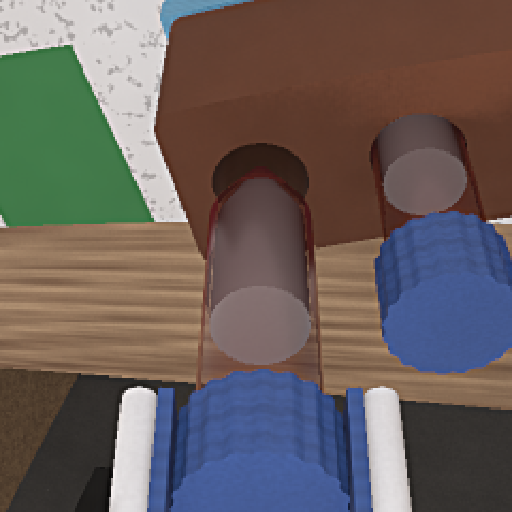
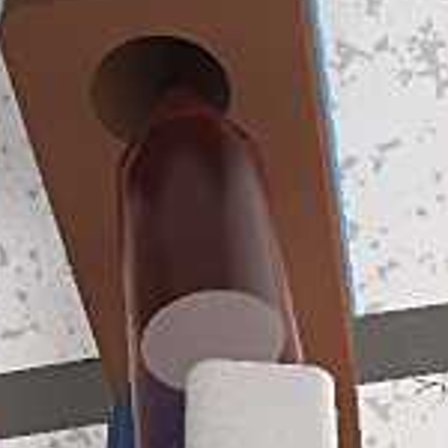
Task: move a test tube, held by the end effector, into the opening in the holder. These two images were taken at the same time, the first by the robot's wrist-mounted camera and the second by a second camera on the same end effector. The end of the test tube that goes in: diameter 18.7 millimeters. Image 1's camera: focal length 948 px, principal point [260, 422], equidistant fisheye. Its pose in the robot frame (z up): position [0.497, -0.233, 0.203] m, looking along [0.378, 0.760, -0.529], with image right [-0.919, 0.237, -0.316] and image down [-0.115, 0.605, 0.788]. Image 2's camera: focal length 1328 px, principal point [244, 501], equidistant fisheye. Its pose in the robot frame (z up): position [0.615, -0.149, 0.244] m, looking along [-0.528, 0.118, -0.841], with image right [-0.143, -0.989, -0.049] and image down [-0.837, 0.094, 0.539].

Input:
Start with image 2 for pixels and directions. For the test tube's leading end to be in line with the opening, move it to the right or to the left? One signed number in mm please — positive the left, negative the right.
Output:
+2.6
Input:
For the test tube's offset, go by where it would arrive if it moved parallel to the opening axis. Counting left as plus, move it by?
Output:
2.6 mm
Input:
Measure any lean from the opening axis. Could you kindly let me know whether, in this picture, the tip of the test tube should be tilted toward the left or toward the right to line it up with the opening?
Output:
The tip should be tilted toward the right.
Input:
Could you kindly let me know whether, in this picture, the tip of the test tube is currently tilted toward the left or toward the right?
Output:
The tip is tilted toward the left.
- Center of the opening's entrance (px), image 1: [260, 182]
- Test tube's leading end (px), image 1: [260, 176]
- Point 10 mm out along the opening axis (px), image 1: [260, 214]
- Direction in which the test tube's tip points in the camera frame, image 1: [0.00, -0.71, 0.71]
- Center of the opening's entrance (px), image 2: [160, 94]
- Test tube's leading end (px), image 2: [179, 101]
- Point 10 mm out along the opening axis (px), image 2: [156, 137]
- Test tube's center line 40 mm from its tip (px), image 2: [207, 301]
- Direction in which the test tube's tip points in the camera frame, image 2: [-0.11, -0.78, 0.61]
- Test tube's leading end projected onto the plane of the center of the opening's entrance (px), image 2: [179, 95]
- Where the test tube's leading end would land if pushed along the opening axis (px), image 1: [260, 172]
